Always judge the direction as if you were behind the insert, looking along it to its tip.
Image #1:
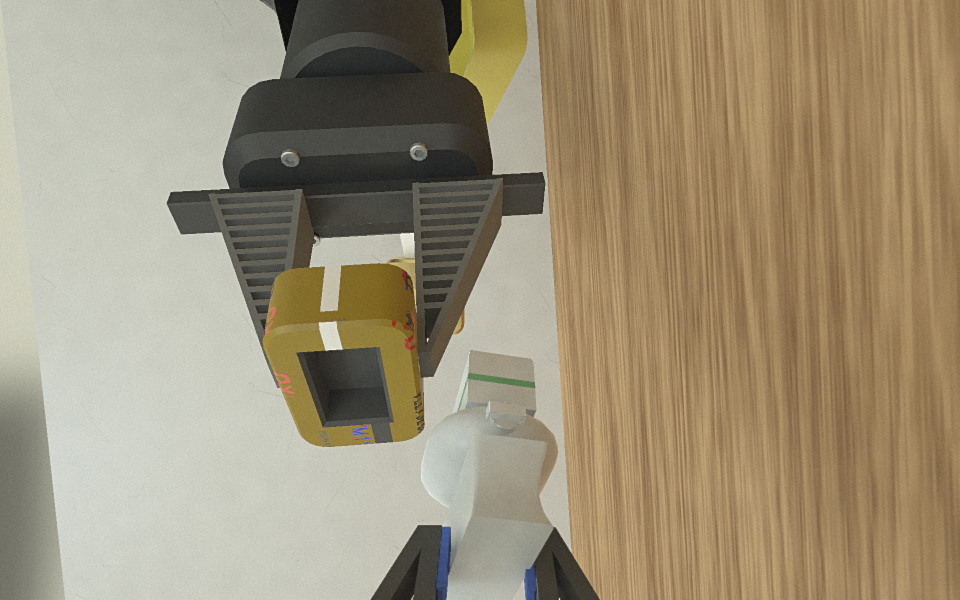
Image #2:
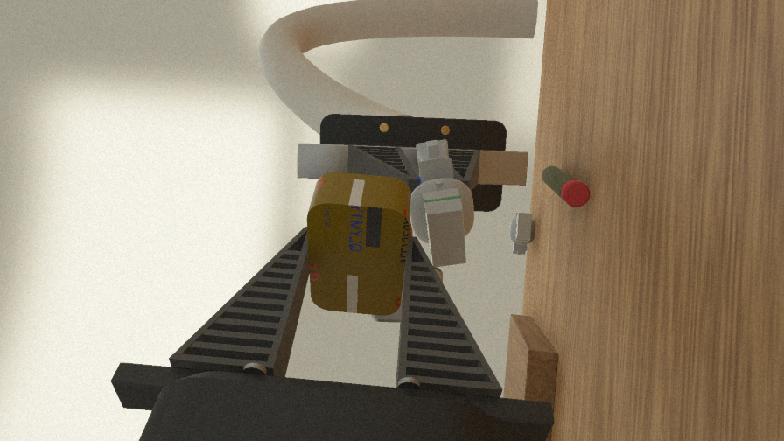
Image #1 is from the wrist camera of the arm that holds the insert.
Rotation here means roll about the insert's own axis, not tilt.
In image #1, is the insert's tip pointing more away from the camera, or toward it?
Away
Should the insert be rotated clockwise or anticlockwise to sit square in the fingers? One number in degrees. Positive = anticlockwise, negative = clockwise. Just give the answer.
11
